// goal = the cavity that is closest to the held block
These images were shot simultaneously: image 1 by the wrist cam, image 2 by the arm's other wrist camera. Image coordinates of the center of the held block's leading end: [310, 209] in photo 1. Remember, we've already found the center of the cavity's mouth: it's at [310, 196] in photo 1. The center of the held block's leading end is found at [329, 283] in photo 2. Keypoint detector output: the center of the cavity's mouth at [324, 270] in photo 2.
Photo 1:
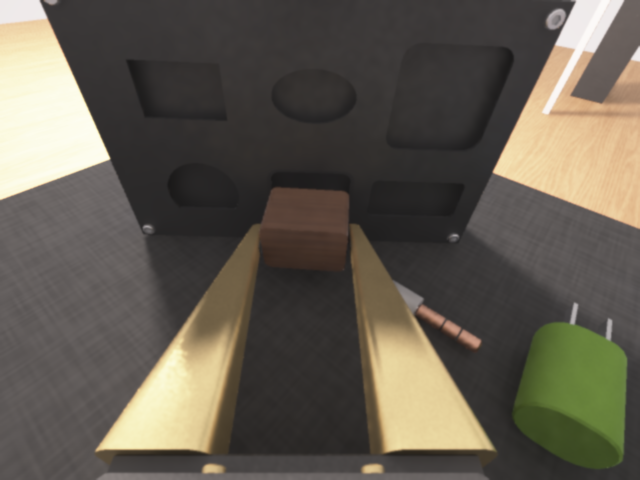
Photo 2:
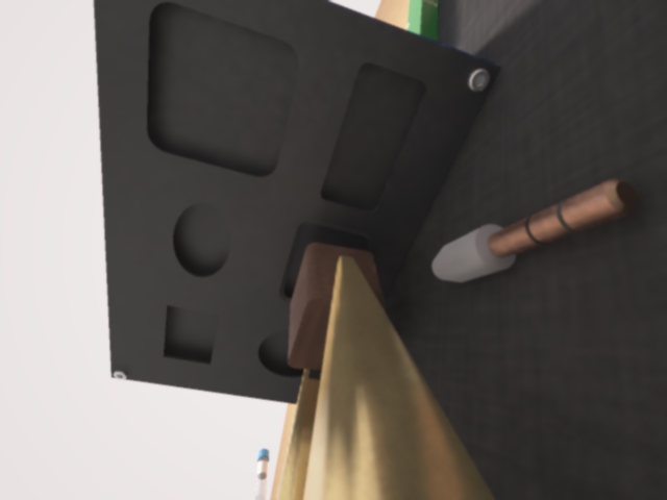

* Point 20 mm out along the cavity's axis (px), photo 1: [309, 222]
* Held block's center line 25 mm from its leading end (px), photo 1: [304, 246]
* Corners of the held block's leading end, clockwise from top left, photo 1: [270, 187], [349, 191], [346, 230], [275, 226]
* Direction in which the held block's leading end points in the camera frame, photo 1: [0.09, -0.72, 0.69]
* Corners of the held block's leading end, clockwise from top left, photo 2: [308, 240], [375, 252], [347, 317], [288, 309]
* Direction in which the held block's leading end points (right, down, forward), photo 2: [-0.06, -0.62, 0.78]
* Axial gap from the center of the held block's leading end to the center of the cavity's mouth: 8.4 mm
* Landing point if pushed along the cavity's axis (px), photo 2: [328, 270]
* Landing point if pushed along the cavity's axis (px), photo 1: [310, 199]
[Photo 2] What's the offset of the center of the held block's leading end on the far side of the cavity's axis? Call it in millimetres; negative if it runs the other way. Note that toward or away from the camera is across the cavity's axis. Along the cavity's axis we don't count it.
0.6
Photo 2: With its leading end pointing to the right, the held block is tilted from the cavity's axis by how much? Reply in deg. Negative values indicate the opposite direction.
-0.9
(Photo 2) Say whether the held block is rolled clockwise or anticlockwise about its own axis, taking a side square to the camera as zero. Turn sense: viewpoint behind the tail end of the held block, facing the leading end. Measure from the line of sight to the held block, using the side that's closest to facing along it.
Clockwise
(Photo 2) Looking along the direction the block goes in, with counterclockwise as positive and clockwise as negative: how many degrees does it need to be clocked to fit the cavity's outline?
-2.5°
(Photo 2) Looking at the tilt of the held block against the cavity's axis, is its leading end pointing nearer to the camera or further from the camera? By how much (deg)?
Nearer, 6.1°
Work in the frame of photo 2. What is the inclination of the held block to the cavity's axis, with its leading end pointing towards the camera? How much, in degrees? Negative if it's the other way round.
6.1
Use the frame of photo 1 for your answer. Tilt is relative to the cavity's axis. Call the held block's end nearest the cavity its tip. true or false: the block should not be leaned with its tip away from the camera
false
